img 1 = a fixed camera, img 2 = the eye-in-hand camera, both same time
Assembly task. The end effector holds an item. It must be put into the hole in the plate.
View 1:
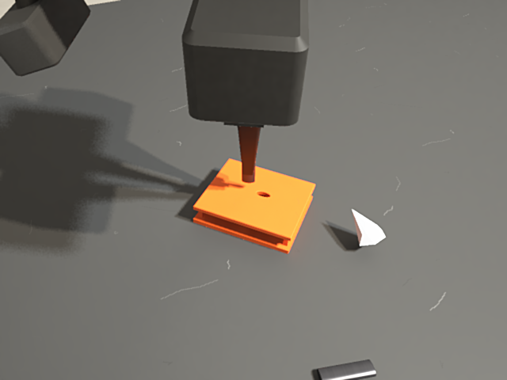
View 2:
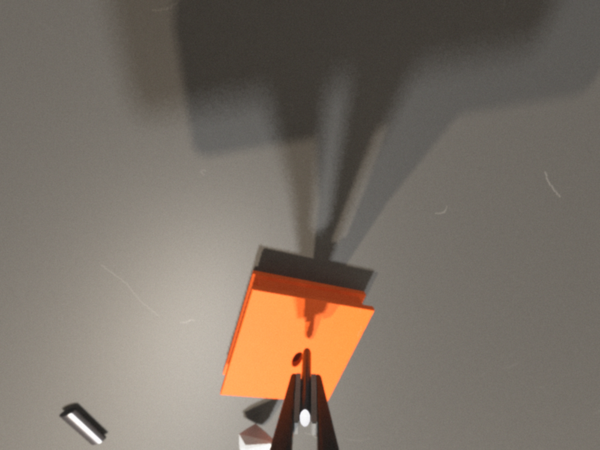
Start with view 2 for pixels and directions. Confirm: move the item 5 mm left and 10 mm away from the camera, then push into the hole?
No. Tilt the item's rear end 10° right and 5° away from the camera, pivoting on its tip. Roll it 18° clockwise, as seen from its rear end. Then make that move, and push it straight in.
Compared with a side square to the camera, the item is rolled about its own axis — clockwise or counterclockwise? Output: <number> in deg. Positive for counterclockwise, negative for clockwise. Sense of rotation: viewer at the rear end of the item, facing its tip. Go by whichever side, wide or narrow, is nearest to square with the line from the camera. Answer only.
1
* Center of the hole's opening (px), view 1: [263, 194]
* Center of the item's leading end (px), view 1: [248, 181]
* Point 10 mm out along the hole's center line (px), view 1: [264, 182]
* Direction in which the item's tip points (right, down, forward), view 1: [-0.02, 0.64, 0.77]
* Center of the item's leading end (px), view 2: [306, 355]
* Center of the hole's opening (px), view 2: [297, 359]
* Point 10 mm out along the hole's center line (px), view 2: [300, 377]
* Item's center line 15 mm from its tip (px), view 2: [306, 384]
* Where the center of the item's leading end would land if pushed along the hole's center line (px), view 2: [304, 342]
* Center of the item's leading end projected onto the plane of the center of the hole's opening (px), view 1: [247, 189]
